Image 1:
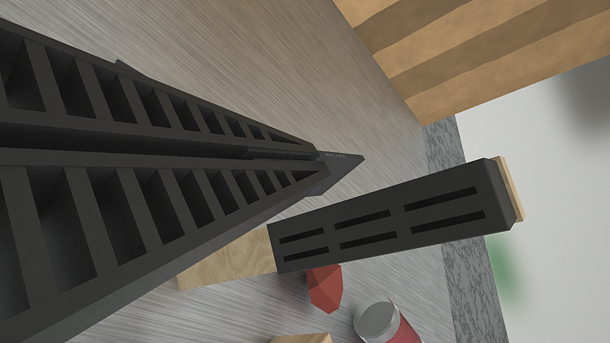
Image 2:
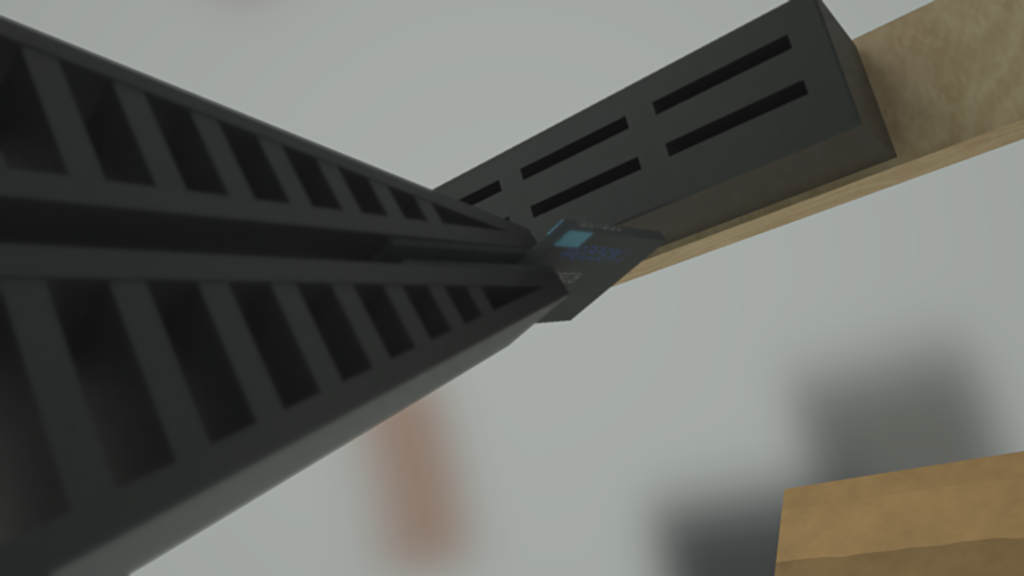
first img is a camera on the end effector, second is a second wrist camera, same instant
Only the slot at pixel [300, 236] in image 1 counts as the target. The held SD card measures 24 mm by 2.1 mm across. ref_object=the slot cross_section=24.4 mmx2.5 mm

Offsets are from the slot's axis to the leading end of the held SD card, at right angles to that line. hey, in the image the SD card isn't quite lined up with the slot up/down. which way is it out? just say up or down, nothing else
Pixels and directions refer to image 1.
up

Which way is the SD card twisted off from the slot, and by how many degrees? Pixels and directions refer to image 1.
Counterclockwise, 19°

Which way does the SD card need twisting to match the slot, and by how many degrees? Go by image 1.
Clockwise, 19°

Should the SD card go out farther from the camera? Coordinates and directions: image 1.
Yes
